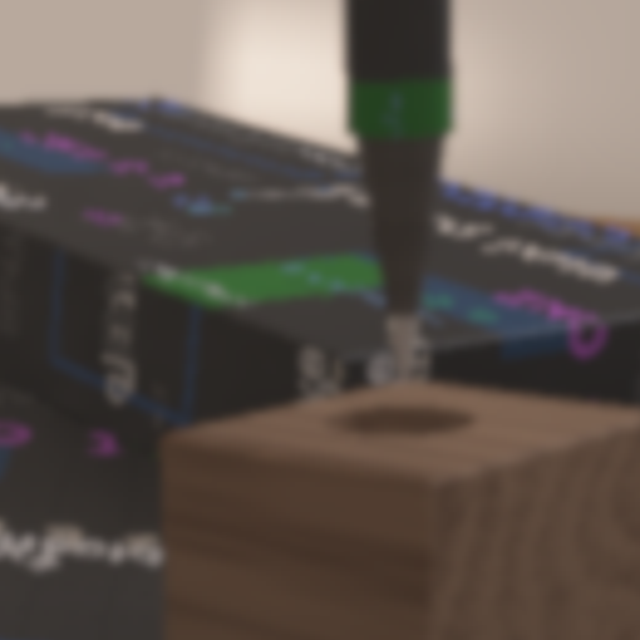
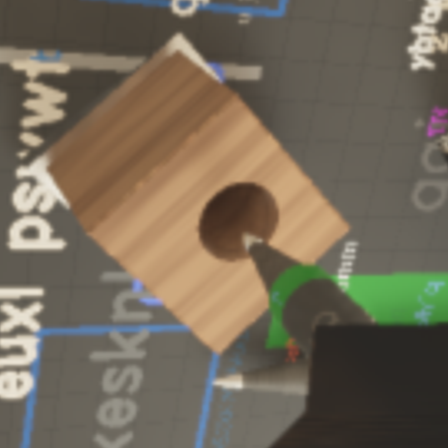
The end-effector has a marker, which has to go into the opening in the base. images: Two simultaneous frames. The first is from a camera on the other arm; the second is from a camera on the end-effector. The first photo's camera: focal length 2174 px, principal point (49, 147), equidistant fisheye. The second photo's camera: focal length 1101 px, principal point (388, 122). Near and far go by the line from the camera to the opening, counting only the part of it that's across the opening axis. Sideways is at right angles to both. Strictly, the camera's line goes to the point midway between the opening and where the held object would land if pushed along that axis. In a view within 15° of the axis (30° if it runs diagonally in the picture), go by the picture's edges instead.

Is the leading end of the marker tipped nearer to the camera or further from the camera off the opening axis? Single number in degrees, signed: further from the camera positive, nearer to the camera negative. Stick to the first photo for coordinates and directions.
0
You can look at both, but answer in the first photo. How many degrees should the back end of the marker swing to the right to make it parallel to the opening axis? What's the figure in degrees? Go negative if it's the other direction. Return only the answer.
0
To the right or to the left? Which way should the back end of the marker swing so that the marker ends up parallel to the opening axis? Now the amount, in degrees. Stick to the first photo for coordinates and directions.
0 degrees
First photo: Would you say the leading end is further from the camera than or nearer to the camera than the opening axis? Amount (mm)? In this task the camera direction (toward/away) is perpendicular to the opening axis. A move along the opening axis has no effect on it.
1 mm nearer
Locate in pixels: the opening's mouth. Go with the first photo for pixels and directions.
(399, 420)
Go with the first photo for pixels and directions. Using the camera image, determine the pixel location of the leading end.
(404, 374)
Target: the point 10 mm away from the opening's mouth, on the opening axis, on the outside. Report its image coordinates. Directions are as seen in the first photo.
(398, 327)
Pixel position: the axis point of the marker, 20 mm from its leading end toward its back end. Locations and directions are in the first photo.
(401, 185)
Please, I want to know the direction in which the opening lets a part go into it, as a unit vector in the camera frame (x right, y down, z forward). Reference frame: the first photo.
[0.03, 1.00, 0.06]
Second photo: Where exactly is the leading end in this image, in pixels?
(244, 235)
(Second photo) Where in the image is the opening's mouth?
(239, 222)
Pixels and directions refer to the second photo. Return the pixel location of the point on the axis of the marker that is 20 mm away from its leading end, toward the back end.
(287, 281)
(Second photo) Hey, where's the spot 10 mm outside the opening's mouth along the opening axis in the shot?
(259, 243)
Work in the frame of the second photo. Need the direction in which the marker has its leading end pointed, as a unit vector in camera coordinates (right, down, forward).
[-0.47, -0.31, 0.82]
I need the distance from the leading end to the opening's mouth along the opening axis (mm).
5
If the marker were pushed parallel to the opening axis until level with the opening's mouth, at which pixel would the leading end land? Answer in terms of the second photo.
(234, 224)
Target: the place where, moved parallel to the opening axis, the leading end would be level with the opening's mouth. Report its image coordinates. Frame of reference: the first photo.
(405, 421)
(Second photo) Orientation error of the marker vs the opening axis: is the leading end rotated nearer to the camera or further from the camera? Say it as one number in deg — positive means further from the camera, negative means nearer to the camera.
0
